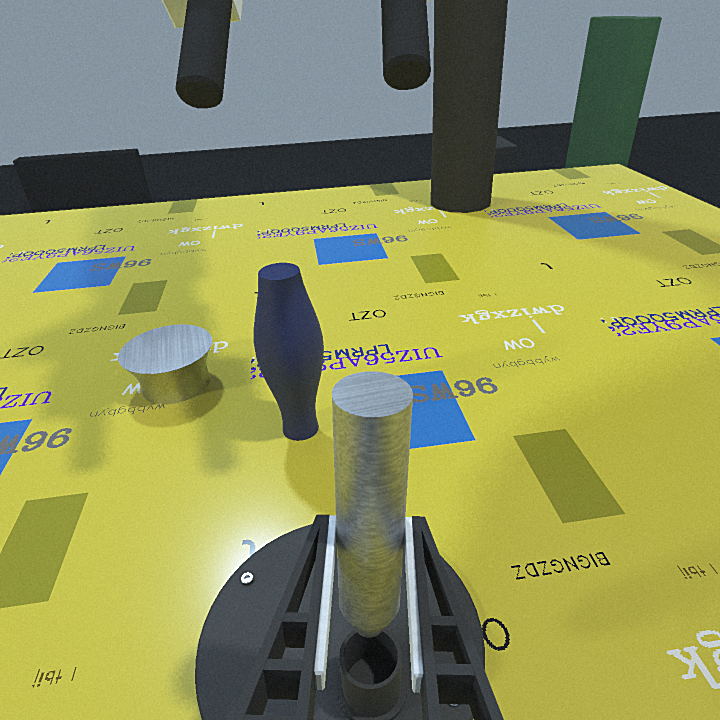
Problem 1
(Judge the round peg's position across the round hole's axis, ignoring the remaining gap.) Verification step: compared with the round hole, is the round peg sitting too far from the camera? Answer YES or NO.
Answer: NO

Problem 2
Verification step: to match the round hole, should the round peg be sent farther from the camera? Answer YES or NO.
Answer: YES

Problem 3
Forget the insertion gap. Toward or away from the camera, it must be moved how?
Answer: Away from the camera

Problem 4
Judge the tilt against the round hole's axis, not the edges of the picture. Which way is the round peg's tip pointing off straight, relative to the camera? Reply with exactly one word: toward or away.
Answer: toward

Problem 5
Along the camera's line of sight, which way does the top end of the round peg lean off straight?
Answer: Away from the camera

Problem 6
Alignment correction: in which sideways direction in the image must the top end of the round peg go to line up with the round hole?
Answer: Left

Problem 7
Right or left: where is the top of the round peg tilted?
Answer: right
